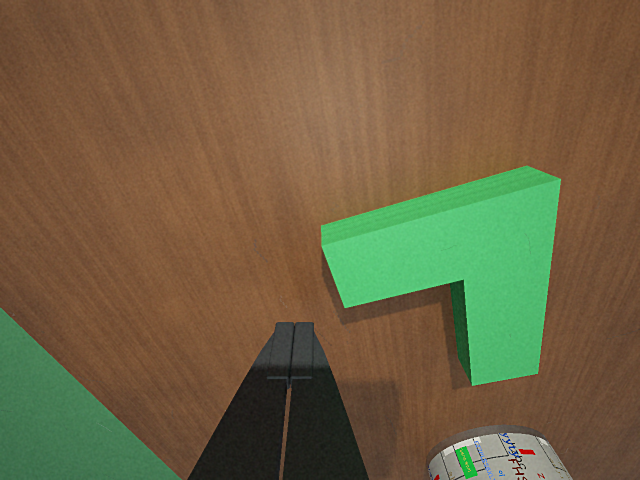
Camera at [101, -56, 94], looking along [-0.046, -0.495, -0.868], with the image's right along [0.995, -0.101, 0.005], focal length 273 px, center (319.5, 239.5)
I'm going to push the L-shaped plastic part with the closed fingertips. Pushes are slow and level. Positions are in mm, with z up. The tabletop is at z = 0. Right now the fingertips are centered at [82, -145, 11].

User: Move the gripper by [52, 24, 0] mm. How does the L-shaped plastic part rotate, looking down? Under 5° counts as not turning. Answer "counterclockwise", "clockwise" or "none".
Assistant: clockwise
